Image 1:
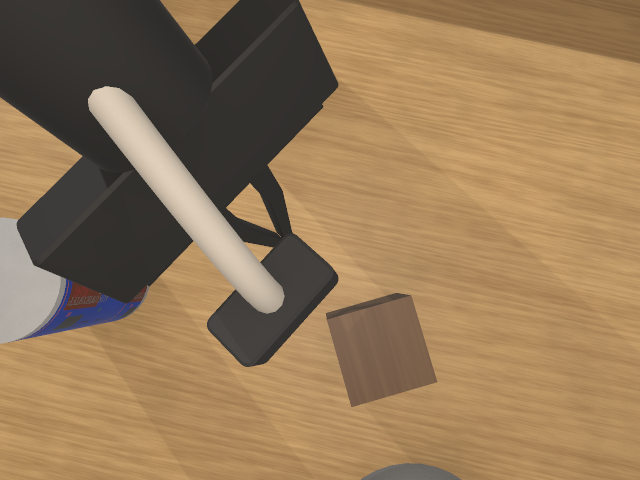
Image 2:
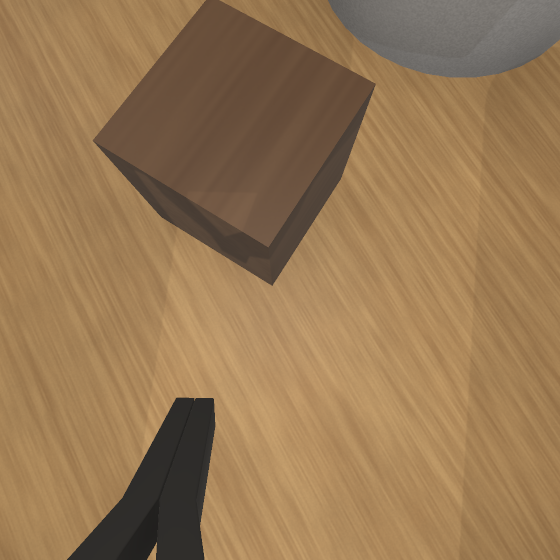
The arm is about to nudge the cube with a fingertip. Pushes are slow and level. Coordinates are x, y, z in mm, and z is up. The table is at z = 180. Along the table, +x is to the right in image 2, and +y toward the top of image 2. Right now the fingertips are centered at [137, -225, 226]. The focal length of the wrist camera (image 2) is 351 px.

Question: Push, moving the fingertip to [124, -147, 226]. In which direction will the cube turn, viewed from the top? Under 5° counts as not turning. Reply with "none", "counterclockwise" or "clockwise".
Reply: clockwise
